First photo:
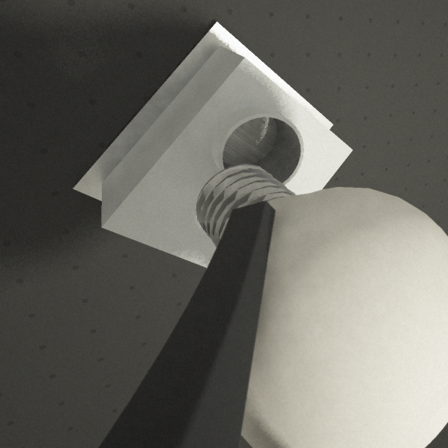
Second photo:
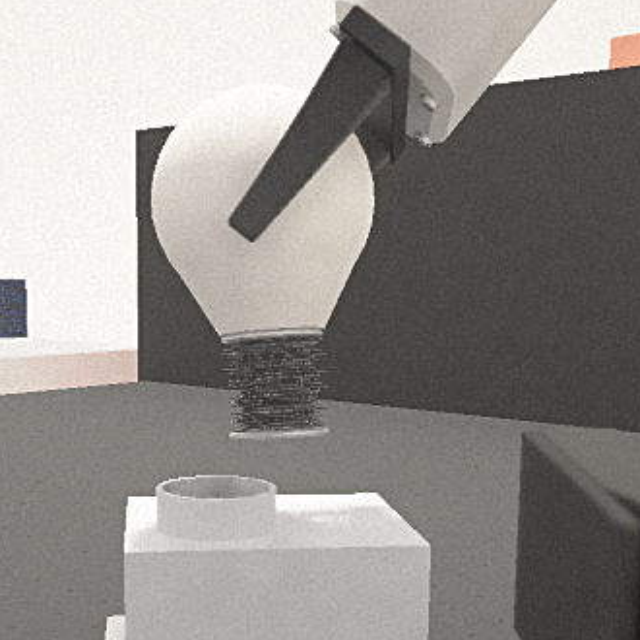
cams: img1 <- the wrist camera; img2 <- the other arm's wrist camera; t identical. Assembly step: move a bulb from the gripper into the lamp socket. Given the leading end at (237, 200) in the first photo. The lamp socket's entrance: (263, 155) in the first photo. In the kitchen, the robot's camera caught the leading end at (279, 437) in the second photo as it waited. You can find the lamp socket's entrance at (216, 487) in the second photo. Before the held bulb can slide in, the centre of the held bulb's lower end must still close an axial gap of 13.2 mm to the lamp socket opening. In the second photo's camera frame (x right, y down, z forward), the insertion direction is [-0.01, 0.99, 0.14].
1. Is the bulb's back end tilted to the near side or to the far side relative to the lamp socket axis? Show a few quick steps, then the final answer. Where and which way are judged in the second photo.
If it were straight, the bulb would be seen about 81° from end-on
It's seen about 88° from end-on
Its back end leans 88 - 81 = 7° to the far side, so its leading end points to the near side
Answer: far side

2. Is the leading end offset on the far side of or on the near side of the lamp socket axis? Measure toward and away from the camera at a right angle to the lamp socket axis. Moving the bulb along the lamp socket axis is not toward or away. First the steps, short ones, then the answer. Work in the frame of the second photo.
The second photo: leading end at (279, 437), lamp socket at (216, 487)
The first photo: leading end at (237, 200), lamp socket at (263, 155)
Let g be the gap along the axis, d the offset away from the second photo's camera, and s the offset to the right in the second photo
s ≈ 15.6 mm
In the second photo it looks 12.4 mm out along the axis: 0.98 g + 0.2 d - 0.01 s = 12.4
In the first photo it looks 5.0 mm out along the axis: 0.44 g + 0.89 d + 0.08 s = 5.0
Solving: g = 13.3 mm, d = -2.4 mm
Answer: near side

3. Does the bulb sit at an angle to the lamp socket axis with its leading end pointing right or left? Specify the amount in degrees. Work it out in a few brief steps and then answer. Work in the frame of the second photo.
Leading end at (279, 437)
50 mm back along its center line: (264, 235)
If it were straight, that would be at (280, 232)
The difference has a component of 15.3 px left
At about 4.1 px/mm, that's 15.3 / 4.1 = 3.7 mm
Its back end leans asin(3.7 / 50) = 4° that way, so its leading end points right
Answer: right, 4°
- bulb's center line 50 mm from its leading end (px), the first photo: (325, 291)
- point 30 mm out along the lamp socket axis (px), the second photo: (216, 368)
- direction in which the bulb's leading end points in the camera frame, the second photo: [0.07, 1.00, 0.02]
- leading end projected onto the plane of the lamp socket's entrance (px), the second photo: (278, 489)
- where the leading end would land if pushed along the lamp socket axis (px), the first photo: (226, 184)
